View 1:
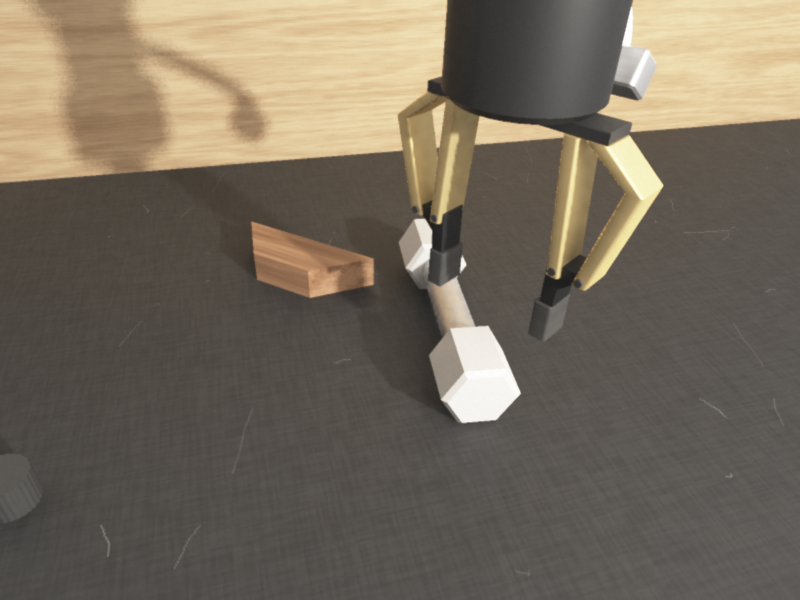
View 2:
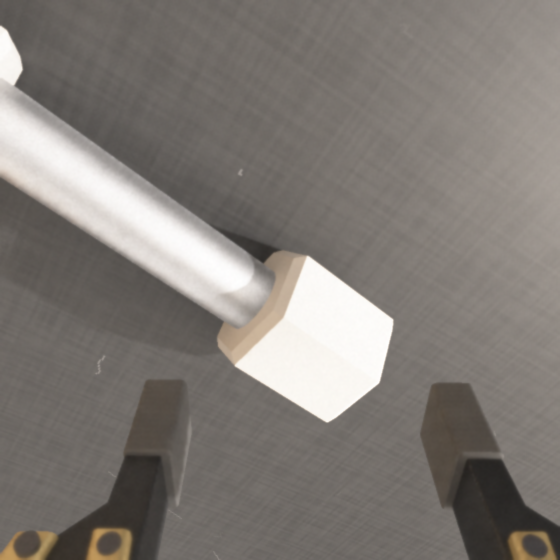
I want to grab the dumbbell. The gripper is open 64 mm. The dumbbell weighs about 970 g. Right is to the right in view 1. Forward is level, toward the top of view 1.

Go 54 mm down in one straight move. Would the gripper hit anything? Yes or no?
Yes
